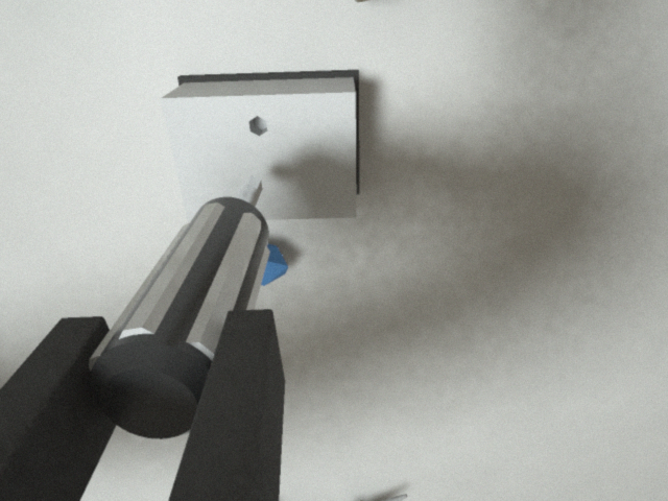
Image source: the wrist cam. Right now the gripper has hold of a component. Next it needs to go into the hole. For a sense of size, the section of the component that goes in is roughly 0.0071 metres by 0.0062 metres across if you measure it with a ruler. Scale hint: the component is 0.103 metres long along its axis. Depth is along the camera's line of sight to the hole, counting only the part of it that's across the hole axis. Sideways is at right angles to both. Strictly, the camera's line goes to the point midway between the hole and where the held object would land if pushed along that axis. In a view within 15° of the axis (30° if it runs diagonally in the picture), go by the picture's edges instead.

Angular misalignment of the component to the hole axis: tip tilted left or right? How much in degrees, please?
Right, 1°
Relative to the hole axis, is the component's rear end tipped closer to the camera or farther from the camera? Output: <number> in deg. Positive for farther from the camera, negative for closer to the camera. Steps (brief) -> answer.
If it were straight, the component would be seen about 25° from end-on
It's seen about 23° from end-on
Its rear end leans 25 - 23 = 2° closer to the camera, so its tip points farther from the camera
=> -2
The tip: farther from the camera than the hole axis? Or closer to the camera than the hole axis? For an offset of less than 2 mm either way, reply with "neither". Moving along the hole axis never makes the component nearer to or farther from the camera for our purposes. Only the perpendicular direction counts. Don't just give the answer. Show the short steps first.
Tip at [253, 184], hole at [258, 126]
Gap along the axis ≈ 16.8 mm
Pushed straight in, it lands at [260, 168]
Its miss has a component of 36.2 px farther from the camera
Scale that way ≈ 2.46 px/mm
Offset = 36.2 / 2.46 = 14.7 mm
=> Farther
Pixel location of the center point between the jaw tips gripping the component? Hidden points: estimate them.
[178, 352]
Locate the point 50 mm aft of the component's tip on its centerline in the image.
[222, 250]
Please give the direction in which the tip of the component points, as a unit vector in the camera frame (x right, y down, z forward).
[0.01, -0.48, 0.88]
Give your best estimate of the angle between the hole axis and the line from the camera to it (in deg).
18°
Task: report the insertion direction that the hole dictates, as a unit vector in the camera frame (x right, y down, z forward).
[0.01, -0.51, 0.86]
